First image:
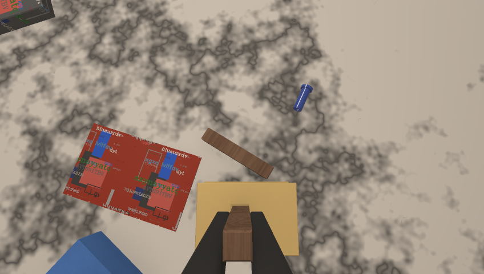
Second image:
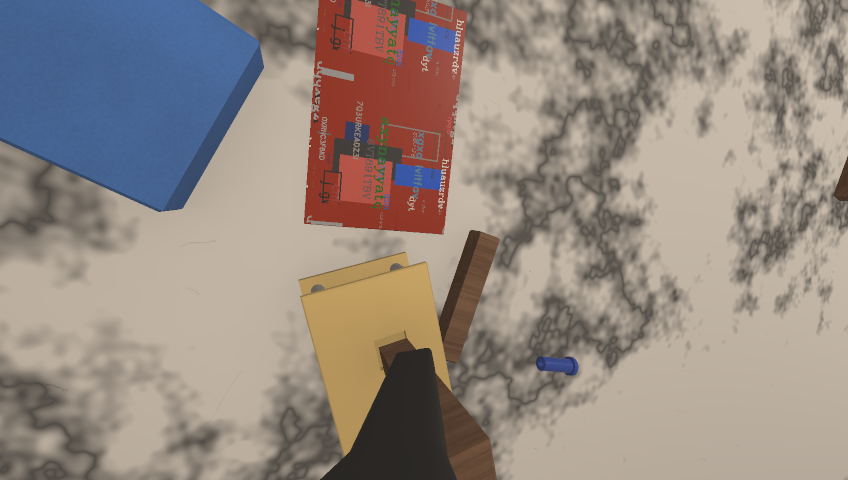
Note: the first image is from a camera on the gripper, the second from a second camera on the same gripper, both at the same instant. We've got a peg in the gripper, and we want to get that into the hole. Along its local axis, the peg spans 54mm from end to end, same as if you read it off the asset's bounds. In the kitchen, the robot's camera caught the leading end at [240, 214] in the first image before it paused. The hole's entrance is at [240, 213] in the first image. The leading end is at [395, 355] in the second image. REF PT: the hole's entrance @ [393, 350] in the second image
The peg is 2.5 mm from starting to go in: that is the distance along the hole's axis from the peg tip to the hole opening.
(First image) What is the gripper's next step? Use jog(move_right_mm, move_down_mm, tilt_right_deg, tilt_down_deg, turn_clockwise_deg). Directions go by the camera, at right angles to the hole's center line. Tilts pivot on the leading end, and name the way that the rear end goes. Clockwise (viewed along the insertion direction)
jog(-0.5, -0.1, 0, 0, 0)
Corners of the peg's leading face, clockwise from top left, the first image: [233, 206], [247, 206], [247, 221], [233, 221]
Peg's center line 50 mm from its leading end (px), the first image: [237, 242]
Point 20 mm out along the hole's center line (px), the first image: [239, 220]
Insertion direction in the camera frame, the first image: [0.00, 0.16, 0.99]
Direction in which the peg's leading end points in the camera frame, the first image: [0.00, 0.16, 0.99]
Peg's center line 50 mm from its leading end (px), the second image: [463, 458]
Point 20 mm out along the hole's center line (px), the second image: [412, 378]
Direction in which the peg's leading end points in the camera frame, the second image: [-0.36, -0.13, 0.93]
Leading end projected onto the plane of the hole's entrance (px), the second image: [393, 352]
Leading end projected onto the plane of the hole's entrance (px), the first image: [240, 213]
